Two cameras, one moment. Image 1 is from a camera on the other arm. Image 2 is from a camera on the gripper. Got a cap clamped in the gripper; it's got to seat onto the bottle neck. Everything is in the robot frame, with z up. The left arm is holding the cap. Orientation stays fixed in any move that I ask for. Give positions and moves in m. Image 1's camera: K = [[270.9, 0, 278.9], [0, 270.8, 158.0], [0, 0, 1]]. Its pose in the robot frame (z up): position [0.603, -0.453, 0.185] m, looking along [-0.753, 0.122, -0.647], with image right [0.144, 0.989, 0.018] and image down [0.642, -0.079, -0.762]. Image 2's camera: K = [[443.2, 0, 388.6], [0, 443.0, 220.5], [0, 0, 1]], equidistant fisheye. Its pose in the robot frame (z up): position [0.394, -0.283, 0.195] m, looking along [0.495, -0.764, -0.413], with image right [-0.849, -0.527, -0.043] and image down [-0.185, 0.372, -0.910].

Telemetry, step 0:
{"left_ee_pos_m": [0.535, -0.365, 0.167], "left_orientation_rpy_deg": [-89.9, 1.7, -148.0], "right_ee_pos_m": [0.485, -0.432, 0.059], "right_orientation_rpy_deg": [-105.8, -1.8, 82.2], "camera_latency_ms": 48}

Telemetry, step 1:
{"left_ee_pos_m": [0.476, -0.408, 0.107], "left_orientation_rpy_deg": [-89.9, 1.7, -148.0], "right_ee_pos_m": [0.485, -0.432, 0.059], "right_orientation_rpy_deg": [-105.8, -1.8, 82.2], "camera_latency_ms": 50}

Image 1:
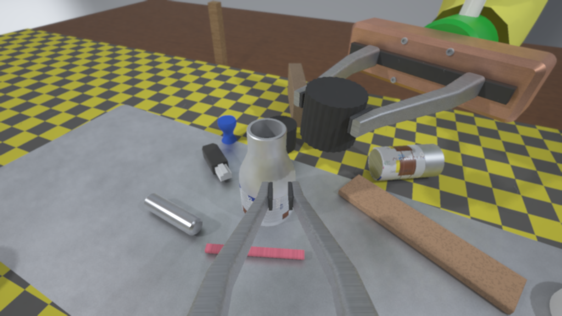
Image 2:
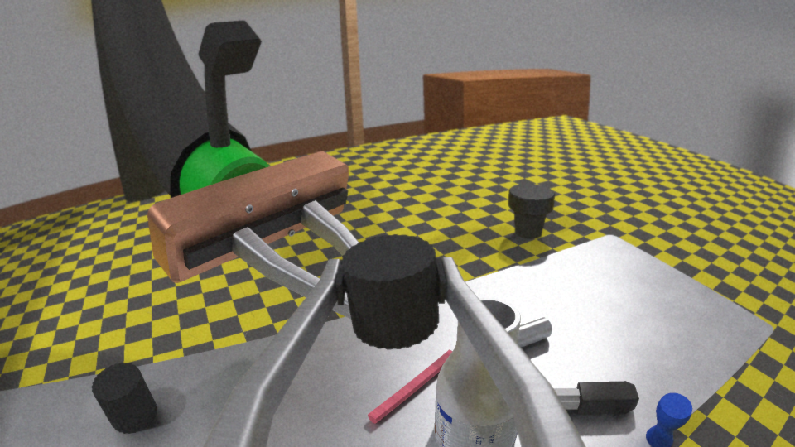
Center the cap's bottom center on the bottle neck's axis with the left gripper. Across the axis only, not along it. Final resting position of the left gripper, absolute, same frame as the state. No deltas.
[0.449, -0.443, 0.107]
